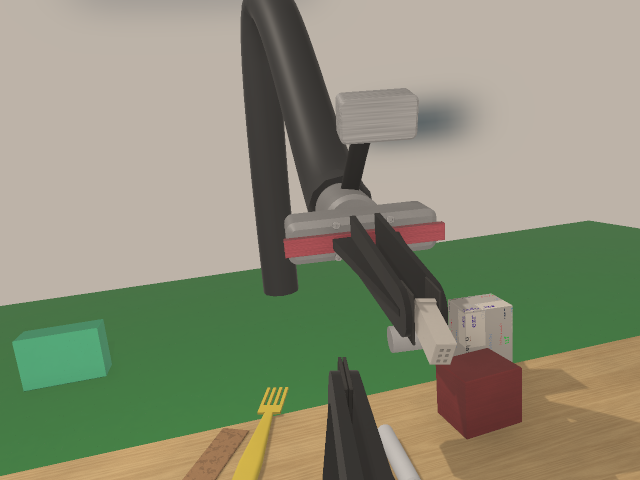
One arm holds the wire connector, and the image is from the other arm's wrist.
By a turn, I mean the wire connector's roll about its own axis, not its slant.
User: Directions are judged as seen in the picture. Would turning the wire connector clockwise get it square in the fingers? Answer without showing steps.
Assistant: No

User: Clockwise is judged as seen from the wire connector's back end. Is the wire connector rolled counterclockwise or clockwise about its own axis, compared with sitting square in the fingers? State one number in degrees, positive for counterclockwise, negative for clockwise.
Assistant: 8

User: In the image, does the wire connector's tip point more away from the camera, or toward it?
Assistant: Toward

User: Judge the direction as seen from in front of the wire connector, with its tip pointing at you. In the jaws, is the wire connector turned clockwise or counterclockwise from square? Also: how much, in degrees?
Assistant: Clockwise, 8°

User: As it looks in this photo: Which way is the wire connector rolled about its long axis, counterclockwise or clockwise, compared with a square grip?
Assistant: Clockwise
